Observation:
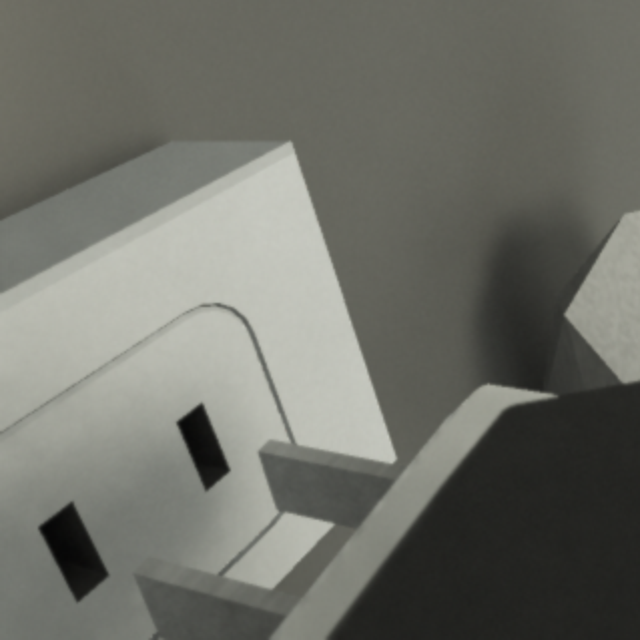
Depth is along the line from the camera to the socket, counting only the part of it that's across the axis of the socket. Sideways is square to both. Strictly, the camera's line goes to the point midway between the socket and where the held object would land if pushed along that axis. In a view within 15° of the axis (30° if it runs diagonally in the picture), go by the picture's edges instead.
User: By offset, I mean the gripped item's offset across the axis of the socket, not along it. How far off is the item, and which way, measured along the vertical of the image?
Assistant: 1 mm toward the bottom
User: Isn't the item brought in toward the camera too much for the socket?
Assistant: Yes
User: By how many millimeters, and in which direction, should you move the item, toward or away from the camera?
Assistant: 1 mm away from the camera
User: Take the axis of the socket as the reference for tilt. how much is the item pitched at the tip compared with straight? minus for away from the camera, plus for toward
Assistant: +7°
